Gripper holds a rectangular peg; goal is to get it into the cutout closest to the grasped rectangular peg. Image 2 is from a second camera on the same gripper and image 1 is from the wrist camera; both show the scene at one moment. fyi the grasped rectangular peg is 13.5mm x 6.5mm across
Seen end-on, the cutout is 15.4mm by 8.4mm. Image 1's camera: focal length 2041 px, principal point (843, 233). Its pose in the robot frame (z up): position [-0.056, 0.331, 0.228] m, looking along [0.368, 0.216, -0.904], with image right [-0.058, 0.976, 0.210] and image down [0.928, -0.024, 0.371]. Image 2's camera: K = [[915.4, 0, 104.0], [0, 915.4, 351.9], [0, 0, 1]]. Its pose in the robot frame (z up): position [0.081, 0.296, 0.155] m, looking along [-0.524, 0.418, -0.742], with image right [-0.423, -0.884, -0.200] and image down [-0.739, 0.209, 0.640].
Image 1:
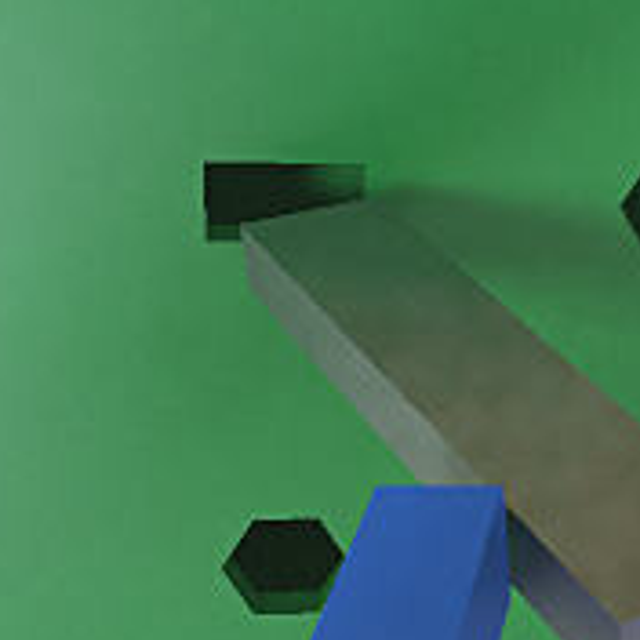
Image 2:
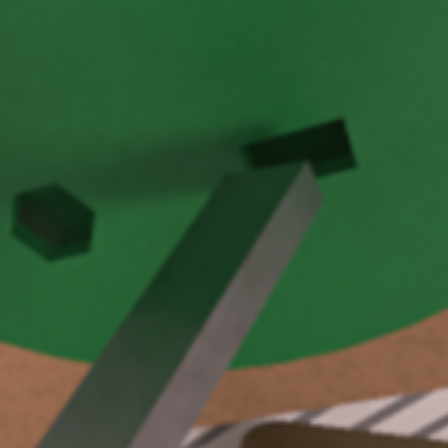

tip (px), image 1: (314, 241)
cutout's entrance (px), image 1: (285, 202)
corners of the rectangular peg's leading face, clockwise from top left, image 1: (240, 224), (378, 196), (384, 258), (248, 288)
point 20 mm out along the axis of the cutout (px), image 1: (276, 281)
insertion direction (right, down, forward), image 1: [-0.21, -0.37, 0.90]
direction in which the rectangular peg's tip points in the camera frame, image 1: [-0.53, -0.32, 0.79]
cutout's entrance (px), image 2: (298, 157)
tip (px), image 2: (273, 187)
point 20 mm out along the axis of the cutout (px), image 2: (291, 230)
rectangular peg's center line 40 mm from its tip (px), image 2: (144, 388)
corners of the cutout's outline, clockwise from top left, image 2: (239, 146), (343, 116), (358, 167), (256, 194)
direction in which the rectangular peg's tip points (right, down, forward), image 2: [0.48, -0.69, 0.54]
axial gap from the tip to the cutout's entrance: 0.9 cm
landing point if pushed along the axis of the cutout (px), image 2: (276, 158)
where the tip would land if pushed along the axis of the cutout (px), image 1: (316, 210)

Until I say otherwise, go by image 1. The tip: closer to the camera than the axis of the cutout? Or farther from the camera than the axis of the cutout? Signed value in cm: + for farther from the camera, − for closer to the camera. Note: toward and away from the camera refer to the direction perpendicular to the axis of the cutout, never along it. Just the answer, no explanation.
0.1

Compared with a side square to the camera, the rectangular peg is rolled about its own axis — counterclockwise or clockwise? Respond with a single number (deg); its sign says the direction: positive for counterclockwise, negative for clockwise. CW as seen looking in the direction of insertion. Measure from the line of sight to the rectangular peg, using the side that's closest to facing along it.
-35

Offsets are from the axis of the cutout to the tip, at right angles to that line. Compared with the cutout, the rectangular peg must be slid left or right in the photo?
Left

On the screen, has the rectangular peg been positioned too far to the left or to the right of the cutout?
It has been positioned too far to the right.

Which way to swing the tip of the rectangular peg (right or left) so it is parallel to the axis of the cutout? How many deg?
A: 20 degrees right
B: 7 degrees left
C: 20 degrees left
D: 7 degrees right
A

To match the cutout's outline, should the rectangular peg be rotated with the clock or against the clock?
with

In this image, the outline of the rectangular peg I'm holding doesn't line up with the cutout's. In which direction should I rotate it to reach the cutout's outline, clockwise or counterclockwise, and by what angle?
Clockwise, 6°.

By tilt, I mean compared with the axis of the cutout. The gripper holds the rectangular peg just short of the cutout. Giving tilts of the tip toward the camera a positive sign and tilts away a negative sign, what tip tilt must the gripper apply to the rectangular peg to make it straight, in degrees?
+4°

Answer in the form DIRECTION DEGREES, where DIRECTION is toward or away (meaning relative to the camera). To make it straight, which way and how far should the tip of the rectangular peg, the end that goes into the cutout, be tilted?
toward 4

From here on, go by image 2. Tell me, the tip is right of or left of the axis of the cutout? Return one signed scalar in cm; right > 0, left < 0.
-0.3

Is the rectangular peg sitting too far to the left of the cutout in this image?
Yes
